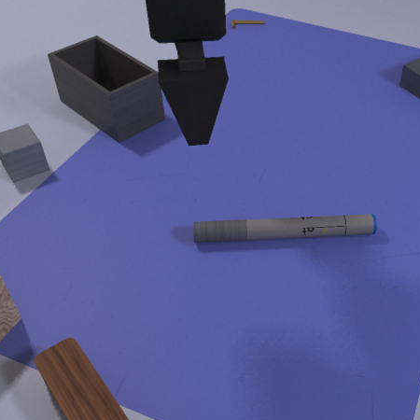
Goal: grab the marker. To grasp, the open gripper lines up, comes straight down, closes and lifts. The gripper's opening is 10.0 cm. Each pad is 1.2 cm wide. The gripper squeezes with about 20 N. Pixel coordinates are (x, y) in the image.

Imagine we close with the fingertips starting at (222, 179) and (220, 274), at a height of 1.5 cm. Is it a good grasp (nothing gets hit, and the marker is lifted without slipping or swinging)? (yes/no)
no
